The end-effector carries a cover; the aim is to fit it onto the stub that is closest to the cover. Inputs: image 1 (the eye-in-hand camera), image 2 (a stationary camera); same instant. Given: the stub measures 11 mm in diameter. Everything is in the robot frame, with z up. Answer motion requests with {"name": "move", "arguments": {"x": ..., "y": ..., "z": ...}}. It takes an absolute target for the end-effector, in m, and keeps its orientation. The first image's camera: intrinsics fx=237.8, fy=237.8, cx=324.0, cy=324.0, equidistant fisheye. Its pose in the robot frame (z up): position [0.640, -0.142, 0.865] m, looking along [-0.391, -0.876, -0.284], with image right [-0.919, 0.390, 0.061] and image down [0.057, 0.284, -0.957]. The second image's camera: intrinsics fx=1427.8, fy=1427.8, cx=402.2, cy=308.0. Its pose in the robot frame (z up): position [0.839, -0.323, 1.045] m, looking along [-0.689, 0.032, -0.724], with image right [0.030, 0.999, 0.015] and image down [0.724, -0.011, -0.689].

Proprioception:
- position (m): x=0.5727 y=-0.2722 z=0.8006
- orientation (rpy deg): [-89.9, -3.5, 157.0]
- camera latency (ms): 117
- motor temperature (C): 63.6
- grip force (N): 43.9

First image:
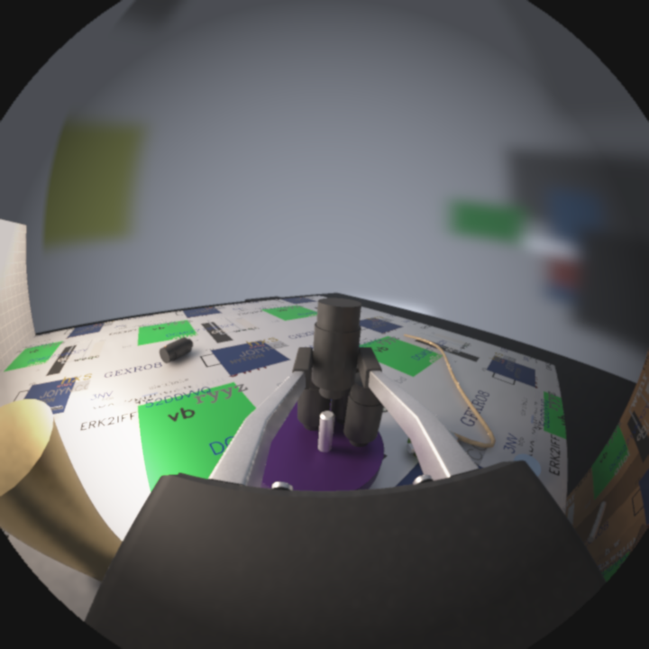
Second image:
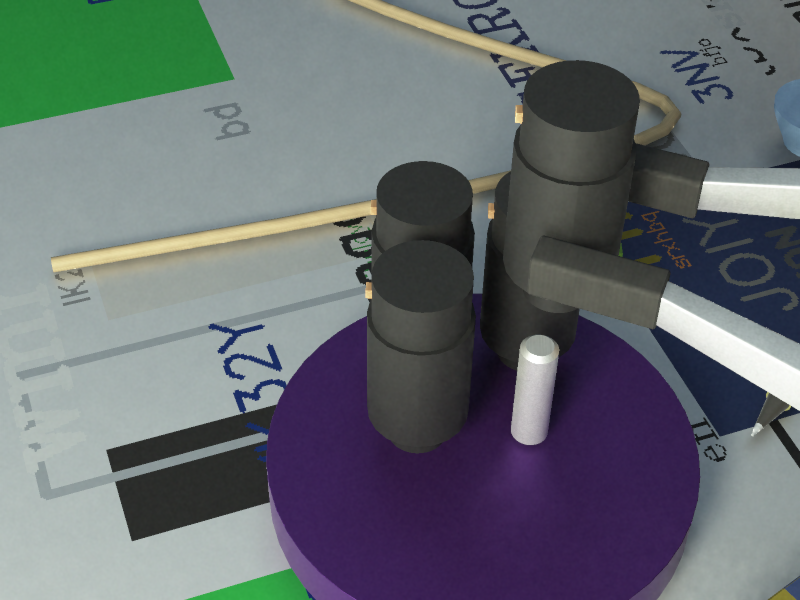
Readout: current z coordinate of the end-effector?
0.8006 m
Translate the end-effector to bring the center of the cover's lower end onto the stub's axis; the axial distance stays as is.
{"name": "move", "arguments": {"x": 0.5734, "y": -0.2747, "z": 0.8006}}
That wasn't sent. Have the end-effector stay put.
{"name": "move", "arguments": {"x": 0.5727, "y": -0.2722, "z": 0.8006}}
